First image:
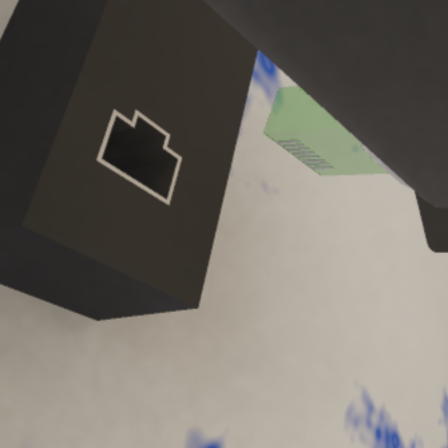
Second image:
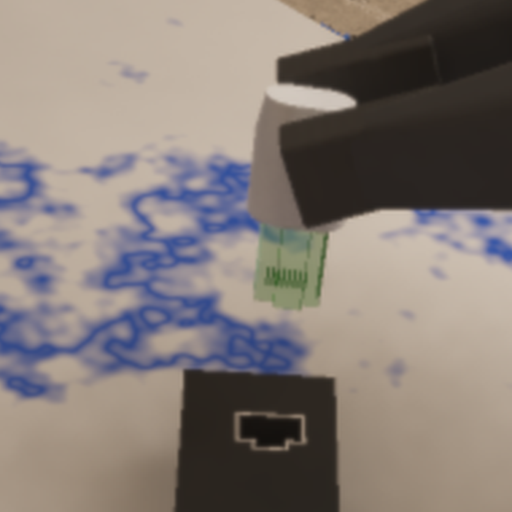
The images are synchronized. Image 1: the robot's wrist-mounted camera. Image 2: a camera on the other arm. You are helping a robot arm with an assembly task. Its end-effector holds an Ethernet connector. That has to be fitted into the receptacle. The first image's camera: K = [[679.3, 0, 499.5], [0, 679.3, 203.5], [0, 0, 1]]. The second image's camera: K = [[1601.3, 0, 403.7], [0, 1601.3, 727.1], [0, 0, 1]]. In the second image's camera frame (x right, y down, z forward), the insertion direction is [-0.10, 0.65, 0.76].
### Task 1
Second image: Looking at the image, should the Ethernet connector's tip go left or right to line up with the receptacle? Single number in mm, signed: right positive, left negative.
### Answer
-2

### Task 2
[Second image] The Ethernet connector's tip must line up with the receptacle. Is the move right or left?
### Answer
left

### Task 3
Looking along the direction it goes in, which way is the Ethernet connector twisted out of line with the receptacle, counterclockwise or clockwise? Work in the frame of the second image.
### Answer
It's twisted 1.7° counterclockwise out of line.

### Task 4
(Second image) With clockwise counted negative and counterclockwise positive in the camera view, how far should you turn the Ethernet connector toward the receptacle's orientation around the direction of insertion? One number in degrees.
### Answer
-1.7°

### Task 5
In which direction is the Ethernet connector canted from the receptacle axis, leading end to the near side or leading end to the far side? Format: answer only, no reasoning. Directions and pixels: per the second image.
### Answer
near side

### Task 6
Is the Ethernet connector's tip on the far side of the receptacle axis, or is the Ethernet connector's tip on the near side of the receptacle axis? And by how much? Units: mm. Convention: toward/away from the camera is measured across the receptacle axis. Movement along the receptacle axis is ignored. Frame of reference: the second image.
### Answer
3 mm to the far side

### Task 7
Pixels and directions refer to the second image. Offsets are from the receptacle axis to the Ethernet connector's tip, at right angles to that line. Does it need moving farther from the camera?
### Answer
No.

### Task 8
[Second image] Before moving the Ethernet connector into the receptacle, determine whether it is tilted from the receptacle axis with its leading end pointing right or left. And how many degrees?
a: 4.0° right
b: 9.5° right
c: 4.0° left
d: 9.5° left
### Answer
c
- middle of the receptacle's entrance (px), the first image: [142, 158]
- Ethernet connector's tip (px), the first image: [299, 133]
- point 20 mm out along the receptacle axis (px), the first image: [257, 135]
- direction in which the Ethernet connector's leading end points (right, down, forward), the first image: [-0.90, 0.01, 0.43]
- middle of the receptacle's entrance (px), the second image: [270, 428]
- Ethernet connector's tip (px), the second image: [285, 297]
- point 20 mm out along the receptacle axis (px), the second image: [274, 343]
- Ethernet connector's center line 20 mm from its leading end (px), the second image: [299, 189]
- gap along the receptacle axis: 28 mm
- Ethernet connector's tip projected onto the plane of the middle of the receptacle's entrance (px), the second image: [278, 420]
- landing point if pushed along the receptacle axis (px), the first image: [128, 168]
